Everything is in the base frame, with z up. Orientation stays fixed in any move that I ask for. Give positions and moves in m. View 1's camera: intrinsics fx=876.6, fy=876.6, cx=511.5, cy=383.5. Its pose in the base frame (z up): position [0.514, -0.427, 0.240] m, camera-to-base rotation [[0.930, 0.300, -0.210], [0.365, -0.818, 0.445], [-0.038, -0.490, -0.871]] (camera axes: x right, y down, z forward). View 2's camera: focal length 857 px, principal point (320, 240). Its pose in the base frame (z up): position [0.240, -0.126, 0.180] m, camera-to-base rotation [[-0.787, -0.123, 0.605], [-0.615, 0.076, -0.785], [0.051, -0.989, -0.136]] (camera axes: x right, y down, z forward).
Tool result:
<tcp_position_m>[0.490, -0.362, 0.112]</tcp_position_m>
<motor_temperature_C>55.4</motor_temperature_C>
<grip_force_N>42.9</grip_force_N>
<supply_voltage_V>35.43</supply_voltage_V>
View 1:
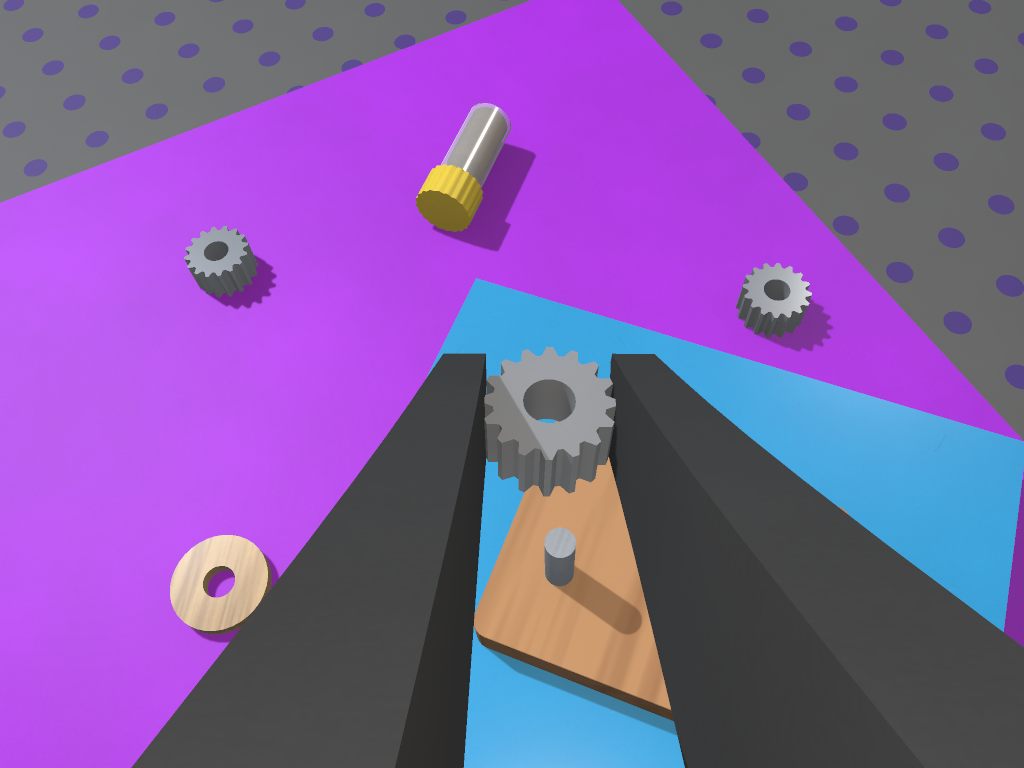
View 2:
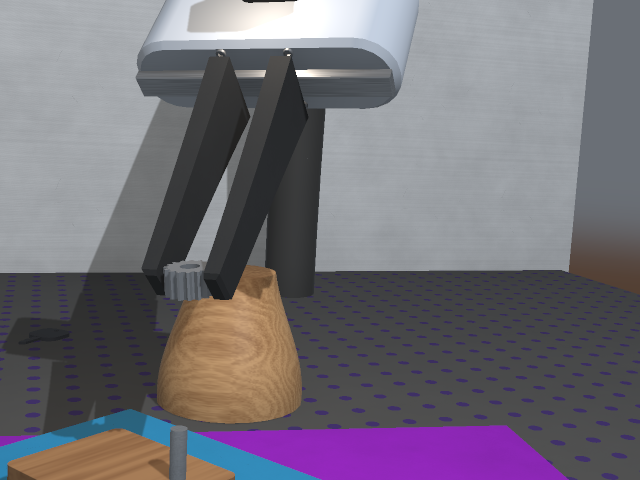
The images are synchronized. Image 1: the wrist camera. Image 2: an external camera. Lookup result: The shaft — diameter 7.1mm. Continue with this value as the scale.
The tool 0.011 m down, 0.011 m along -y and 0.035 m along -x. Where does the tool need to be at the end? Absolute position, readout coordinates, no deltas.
[0.455, -0.373, 0.101]
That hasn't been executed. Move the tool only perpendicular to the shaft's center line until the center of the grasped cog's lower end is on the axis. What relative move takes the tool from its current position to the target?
[0.002, 0.003, 0.000]
